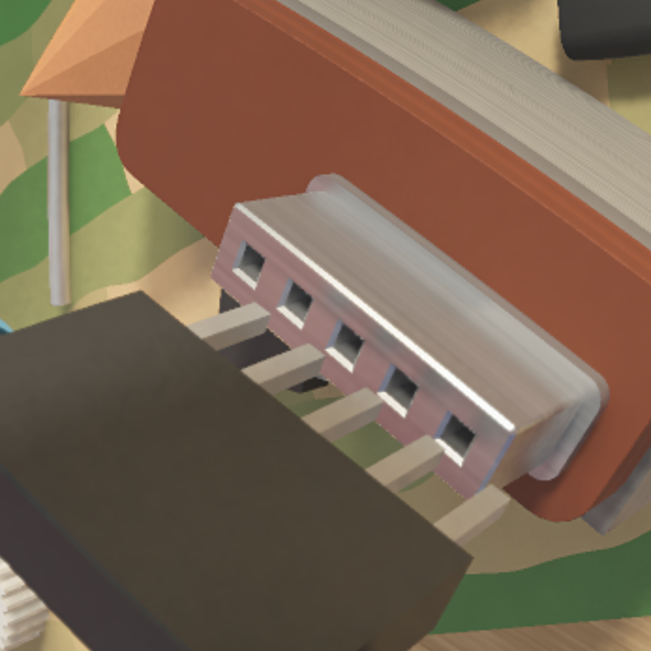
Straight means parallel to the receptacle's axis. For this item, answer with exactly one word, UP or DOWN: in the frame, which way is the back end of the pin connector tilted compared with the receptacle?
DOWN

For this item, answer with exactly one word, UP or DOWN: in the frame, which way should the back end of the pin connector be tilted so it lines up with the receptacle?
UP

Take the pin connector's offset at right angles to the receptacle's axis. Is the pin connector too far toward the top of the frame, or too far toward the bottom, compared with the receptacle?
Too far toward the bottom

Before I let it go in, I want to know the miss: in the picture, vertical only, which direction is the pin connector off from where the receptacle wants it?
Down

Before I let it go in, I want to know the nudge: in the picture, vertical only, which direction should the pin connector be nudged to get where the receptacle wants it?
Up

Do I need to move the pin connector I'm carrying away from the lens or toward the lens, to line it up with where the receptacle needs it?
I need to move it away from the lens.
